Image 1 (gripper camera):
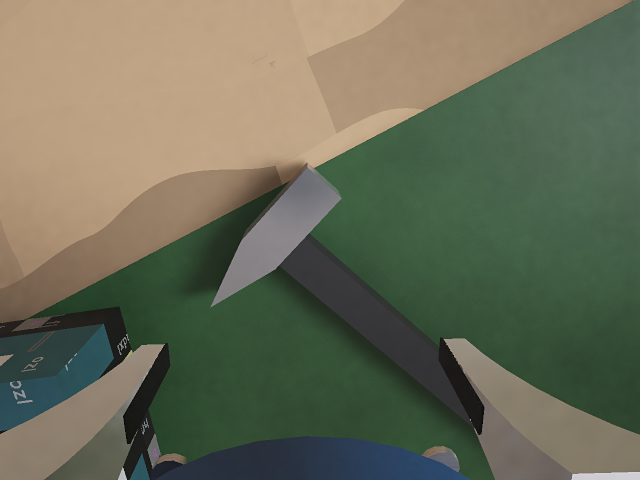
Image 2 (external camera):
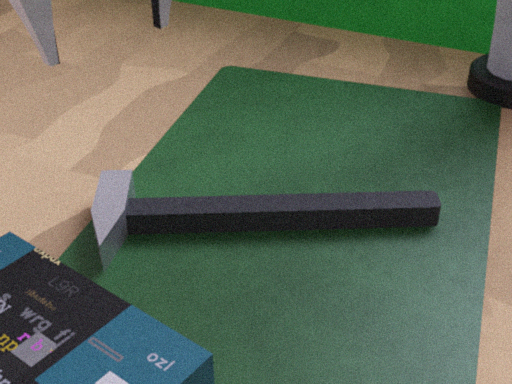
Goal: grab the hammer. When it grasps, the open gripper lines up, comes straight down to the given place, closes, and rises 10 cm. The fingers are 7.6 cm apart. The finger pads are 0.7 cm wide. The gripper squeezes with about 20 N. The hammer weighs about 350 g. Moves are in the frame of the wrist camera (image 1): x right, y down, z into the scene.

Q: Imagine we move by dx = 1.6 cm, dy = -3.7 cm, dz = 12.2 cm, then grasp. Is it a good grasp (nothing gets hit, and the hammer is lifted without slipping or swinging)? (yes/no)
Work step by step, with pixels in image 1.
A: Open fingertips: (271, 231) and (409, 229)
Their height above the table: 1.0 cm
Way in: a finger hits the hammer at (269, 230).
Answer: no

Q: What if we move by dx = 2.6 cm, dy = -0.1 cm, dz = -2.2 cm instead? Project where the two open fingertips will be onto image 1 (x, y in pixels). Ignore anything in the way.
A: (250, 373) and (573, 366)

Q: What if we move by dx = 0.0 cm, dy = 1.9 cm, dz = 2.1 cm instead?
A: (190, 397) and (422, 391)

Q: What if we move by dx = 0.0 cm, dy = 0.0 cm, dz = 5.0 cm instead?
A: (211, 322) and (406, 318)

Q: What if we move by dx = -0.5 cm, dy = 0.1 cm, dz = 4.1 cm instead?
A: (193, 328) and (397, 325)

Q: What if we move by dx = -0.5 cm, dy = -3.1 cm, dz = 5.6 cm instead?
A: (202, 241) and (390, 239)

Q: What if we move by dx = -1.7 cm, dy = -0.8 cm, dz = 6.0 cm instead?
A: (175, 297) and (359, 294)

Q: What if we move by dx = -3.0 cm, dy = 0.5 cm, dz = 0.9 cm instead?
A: (79, 364) and (334, 359)
